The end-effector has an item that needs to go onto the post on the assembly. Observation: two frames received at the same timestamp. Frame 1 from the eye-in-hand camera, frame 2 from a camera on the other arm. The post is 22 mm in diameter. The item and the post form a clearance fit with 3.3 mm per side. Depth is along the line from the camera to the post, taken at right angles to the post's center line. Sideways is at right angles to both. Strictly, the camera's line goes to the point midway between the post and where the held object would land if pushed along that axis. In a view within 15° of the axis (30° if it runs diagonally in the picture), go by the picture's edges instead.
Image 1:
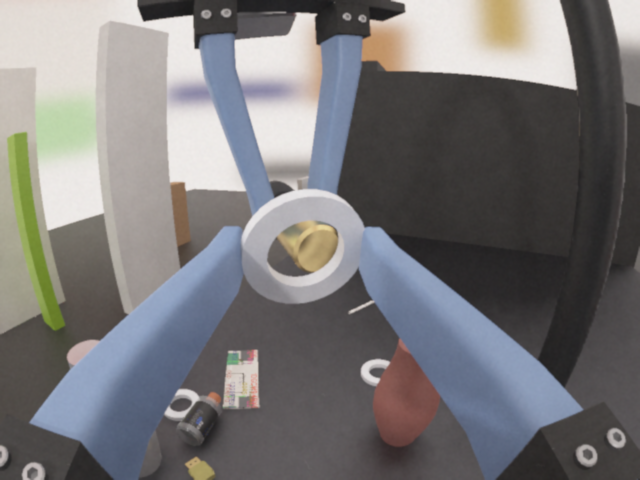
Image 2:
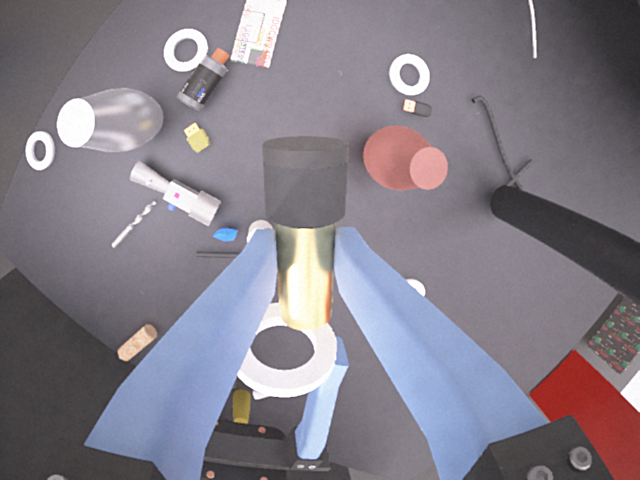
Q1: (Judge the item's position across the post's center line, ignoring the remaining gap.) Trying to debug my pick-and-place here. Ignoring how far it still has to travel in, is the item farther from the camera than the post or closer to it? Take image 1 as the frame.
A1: Closer
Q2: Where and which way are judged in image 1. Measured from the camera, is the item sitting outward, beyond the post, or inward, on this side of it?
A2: Inward
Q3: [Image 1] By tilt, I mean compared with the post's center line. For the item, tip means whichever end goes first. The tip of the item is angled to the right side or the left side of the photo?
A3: It is angled to the right side.
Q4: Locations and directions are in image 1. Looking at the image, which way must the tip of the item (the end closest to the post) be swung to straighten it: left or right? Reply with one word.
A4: left
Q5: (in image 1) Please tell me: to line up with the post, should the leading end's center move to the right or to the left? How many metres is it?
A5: 0.0037 m right
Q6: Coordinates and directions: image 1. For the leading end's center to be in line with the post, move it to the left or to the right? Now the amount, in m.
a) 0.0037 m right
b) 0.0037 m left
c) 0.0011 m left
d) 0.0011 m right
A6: a
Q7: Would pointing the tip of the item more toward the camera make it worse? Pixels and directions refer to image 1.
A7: Yes
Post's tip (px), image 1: (319, 251)
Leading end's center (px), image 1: (302, 246)
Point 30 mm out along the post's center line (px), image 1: (353, 286)
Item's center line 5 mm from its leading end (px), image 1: (305, 254)
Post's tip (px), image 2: (305, 315)
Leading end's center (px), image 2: (283, 341)
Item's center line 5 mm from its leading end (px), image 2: (282, 348)
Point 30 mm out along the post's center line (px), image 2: (306, 362)
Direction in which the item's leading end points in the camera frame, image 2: [0.13, -0.81, -0.57]
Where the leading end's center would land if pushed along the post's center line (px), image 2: (281, 328)
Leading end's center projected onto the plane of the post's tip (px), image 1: (295, 238)
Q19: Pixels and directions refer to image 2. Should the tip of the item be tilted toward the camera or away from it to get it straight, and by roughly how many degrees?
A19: Away from the camera, 9.2°
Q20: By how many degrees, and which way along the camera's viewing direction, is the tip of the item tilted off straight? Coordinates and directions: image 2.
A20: 9.2° toward the camera
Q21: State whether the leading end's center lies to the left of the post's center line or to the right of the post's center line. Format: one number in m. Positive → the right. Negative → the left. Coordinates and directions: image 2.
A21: -0.0101
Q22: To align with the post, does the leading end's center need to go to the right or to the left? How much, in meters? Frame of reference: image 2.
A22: 0.0101 m right
